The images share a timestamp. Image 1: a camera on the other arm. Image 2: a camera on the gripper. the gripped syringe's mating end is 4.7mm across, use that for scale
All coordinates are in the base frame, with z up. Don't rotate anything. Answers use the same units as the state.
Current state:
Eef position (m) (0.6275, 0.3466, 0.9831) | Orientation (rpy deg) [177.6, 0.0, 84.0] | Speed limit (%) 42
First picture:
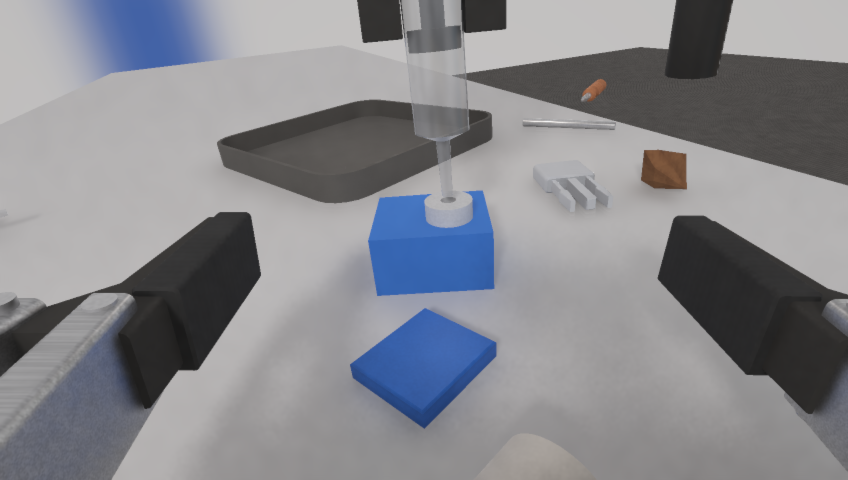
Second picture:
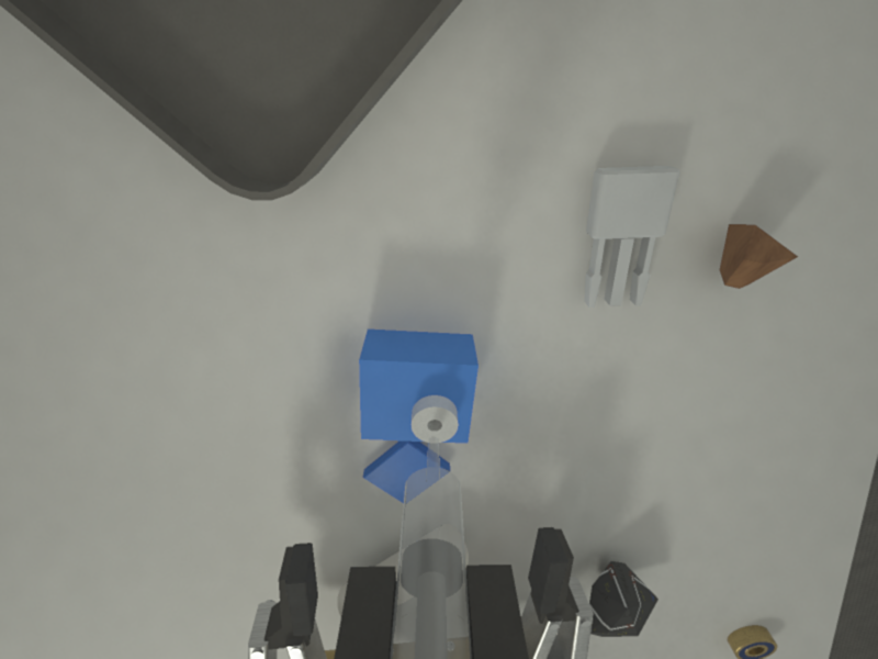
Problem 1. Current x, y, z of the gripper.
(0.6275, 0.3466, 0.9831)

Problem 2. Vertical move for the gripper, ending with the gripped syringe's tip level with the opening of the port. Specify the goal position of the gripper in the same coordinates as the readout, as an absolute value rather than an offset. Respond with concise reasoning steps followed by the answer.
Now at (0.6275, 0.3466, 0.9831)
Move by (0.0000, 0.0000, -0.0036)
x: 0.6275 + 0.0000 = 0.6275
y: 0.3466 + 0.0000 = 0.3466
z: 0.9831 - 0.0036 = 0.9795
Answer: (0.6275, 0.3466, 0.9795)

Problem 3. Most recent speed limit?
42%
